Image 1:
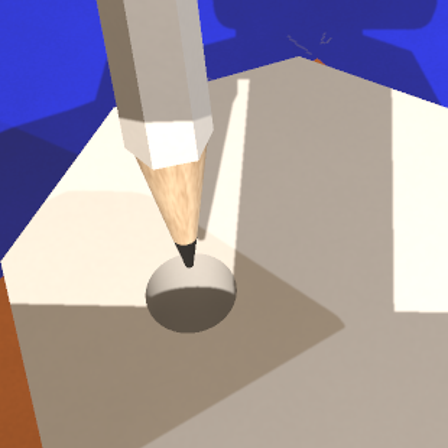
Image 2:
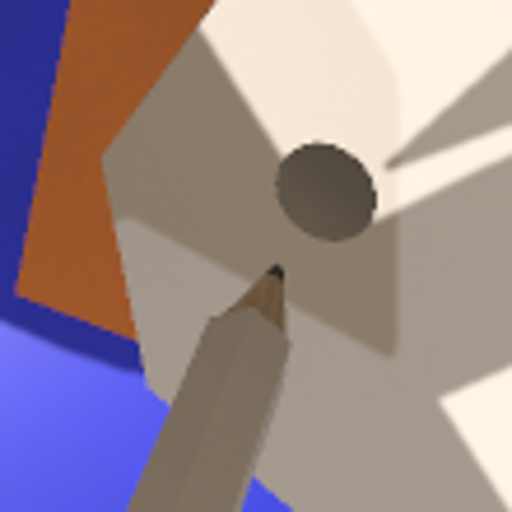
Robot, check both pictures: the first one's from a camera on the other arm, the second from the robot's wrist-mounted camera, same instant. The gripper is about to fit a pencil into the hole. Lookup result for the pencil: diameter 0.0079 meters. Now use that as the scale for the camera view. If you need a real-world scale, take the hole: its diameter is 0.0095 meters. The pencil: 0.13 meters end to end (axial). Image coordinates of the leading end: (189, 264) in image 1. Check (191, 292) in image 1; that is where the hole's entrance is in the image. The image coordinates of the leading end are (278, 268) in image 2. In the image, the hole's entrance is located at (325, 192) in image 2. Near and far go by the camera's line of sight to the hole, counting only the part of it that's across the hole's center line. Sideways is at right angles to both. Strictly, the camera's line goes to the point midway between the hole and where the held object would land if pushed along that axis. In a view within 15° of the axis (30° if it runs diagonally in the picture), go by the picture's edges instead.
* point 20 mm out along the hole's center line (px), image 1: (172, 181)
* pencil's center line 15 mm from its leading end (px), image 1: (171, 153)
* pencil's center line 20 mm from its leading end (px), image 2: (238, 370)
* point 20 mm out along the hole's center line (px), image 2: (266, 306)
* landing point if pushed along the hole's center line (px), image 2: (307, 213)
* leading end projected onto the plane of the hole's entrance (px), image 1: (197, 316)
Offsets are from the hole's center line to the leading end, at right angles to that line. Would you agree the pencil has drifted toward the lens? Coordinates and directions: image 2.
No
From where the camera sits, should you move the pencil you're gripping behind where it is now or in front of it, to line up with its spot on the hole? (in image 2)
In front
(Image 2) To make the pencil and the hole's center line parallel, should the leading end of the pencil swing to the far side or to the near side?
near side
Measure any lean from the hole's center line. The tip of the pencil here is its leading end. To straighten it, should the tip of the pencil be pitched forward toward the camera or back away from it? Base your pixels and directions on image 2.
The tip should be pitched forward toward the camera.
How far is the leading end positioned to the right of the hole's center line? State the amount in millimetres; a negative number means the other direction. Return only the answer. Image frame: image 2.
-0.6
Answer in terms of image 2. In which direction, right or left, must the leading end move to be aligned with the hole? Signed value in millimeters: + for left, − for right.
-0.6
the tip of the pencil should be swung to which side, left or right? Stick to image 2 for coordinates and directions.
right
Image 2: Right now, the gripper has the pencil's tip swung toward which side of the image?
Left
